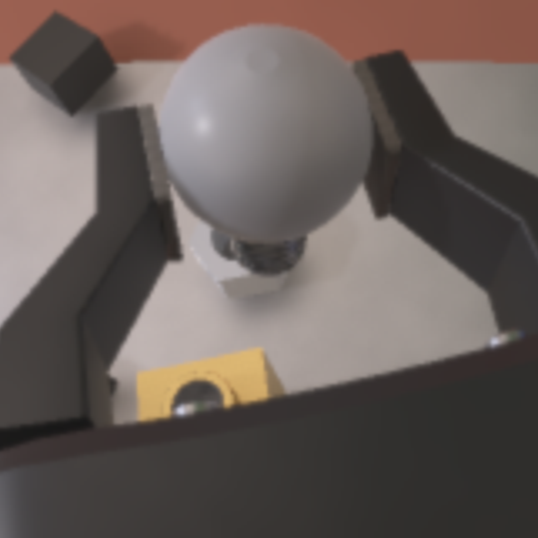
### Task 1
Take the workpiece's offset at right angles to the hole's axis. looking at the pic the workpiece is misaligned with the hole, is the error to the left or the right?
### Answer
to the right
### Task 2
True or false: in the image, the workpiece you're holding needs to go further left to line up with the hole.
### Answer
True
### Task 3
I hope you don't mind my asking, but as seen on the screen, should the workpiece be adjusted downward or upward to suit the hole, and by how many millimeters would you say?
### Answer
Downward, 1.6 mm
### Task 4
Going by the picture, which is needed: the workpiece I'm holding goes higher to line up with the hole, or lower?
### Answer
lower
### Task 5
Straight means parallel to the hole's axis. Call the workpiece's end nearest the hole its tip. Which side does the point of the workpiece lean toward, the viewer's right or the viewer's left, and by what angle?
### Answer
The viewer's left, 11°
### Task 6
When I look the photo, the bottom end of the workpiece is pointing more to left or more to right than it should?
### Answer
left
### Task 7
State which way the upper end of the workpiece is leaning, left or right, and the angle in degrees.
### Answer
Right, 11 degrees
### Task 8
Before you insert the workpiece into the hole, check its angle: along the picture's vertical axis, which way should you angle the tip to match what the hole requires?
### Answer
Up
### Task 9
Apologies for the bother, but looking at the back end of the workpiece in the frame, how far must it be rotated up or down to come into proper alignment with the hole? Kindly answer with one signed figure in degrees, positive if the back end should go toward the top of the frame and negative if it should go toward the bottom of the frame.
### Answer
-2°
